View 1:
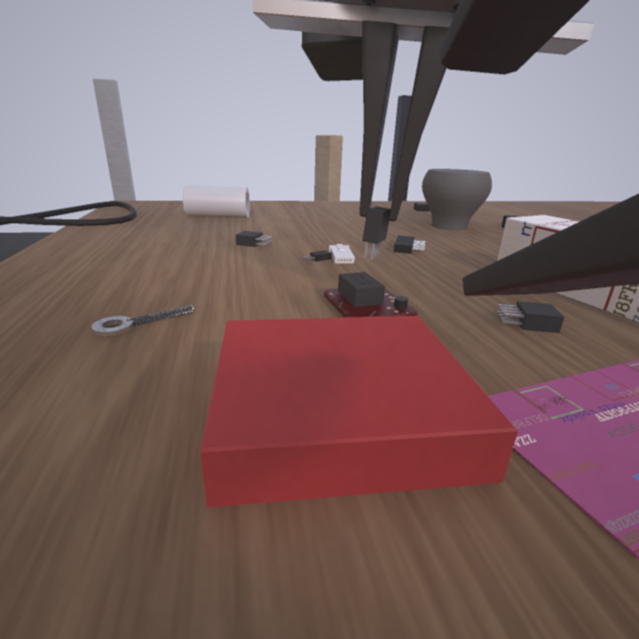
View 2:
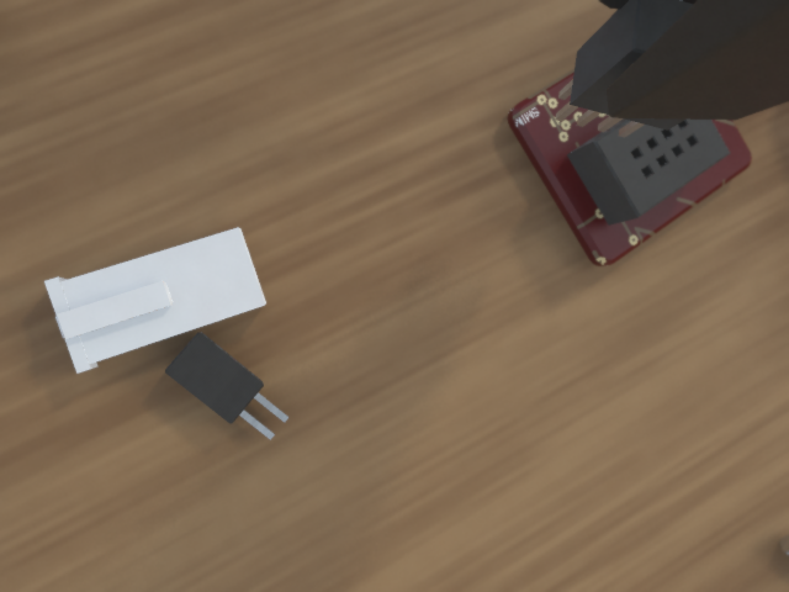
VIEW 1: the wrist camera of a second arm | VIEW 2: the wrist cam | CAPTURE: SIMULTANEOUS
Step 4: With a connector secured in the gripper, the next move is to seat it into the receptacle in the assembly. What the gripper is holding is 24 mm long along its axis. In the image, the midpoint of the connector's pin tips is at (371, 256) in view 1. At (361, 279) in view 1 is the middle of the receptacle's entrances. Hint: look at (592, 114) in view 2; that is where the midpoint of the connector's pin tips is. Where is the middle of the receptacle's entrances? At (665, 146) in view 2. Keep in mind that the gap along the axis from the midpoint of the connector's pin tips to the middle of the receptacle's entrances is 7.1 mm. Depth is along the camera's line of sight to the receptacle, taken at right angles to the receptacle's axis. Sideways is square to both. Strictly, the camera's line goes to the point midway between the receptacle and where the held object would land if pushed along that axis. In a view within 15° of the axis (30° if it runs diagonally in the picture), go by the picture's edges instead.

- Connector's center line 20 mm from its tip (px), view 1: (378, 217)
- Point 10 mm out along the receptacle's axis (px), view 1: (362, 259)
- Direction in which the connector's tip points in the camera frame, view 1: [-0.12, 0.91, 0.40]
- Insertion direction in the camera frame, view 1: [-0.03, 0.91, 0.42]
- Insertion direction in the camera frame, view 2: [-0.22, 0.04, 0.98]
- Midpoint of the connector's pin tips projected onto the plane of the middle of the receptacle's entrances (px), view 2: (569, 128)
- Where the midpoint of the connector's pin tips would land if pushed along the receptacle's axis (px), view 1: (370, 269)
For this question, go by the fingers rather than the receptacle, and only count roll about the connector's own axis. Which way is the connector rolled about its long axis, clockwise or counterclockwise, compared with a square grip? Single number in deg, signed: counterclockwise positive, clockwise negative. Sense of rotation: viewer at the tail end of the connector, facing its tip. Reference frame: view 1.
-13
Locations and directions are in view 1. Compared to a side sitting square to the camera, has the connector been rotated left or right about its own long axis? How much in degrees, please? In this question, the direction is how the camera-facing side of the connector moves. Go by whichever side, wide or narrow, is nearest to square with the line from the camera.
Left, 16 degrees
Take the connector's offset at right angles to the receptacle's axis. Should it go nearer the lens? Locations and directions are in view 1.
Yes
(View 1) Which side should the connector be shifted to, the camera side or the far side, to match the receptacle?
The camera side, 17.4 mm.
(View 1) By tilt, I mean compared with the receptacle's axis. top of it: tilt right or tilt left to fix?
left
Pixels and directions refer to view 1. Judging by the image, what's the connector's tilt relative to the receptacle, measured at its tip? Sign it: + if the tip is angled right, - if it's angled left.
-5°
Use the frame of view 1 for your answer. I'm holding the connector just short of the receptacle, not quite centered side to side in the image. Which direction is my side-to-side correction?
Leftward.
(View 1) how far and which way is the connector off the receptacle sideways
4.1 mm right
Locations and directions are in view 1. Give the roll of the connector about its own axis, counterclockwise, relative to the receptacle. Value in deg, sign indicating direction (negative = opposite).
-44
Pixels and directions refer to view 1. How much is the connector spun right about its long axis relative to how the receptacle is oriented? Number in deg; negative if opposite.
-44
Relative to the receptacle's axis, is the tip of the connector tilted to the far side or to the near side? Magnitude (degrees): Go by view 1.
Near side, 1 degree
